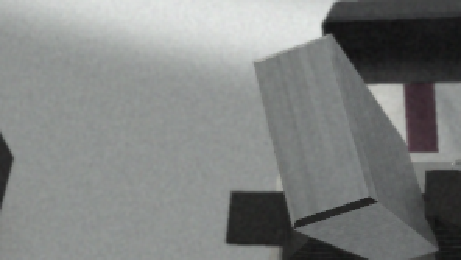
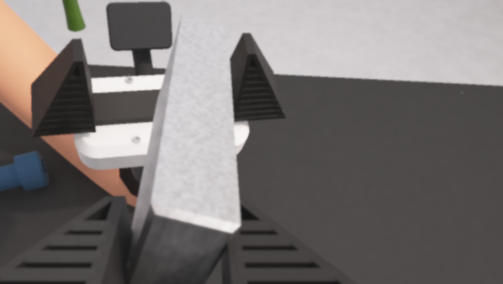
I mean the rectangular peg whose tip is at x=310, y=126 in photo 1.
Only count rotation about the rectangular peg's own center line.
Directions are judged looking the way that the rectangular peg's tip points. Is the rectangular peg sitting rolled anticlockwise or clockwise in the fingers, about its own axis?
Clockwise

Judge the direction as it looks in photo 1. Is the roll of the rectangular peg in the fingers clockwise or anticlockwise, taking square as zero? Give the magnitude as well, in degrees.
Anticlockwise, 18 deg

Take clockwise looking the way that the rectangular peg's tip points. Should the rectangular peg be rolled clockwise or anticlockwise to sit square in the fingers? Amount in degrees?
Anticlockwise, 18 deg

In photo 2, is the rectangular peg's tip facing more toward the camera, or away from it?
Away
